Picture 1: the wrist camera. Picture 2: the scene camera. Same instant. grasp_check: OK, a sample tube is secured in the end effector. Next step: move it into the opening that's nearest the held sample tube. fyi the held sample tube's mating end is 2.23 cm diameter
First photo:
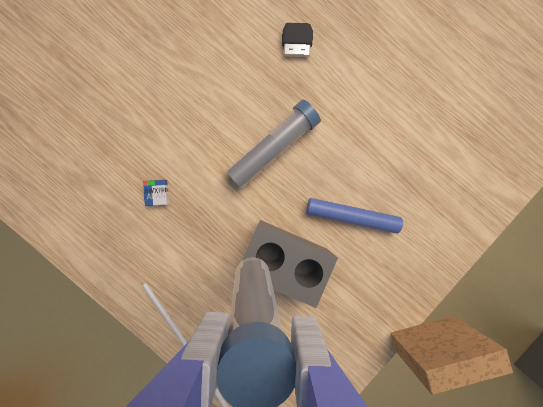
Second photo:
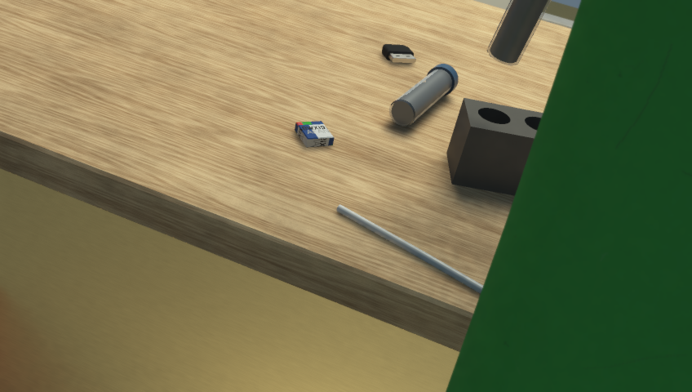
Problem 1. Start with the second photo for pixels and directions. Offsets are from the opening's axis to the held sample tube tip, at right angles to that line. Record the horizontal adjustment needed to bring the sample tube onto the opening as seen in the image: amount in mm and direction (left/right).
7.6 mm right

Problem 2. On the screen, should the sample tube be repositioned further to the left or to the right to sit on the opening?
It should be repositioned further to the right.

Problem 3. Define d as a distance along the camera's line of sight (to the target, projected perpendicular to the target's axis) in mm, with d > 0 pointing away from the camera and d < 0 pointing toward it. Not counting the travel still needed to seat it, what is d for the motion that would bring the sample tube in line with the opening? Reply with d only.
9.0

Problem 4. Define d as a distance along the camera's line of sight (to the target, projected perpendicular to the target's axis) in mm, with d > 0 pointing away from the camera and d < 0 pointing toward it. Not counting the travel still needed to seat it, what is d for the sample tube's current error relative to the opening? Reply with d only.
-9.0

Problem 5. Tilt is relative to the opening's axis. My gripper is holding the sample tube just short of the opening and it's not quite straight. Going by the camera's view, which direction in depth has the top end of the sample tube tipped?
Toward the camera

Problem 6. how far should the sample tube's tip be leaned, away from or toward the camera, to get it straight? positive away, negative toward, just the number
-1.9°

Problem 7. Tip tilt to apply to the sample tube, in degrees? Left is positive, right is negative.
-7.6°

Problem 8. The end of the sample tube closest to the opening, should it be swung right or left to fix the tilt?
It should be swung right.

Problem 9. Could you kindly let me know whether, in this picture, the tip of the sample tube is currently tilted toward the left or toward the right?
The tip is tilted toward the left.
